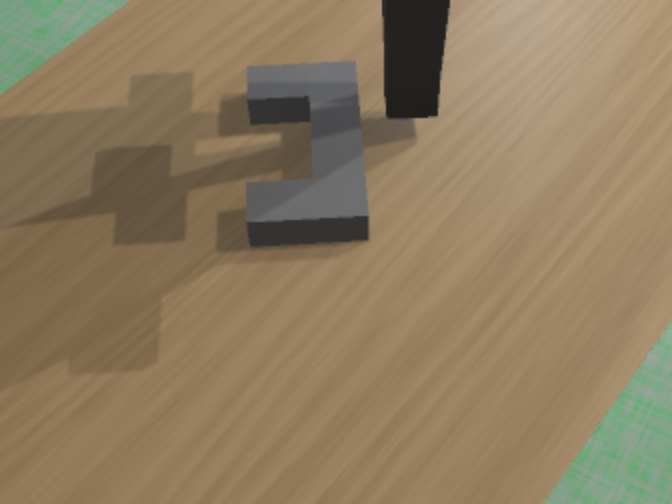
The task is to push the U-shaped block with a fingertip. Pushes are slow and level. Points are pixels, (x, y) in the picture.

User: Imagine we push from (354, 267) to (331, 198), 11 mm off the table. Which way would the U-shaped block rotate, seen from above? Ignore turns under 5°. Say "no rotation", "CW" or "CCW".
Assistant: no rotation
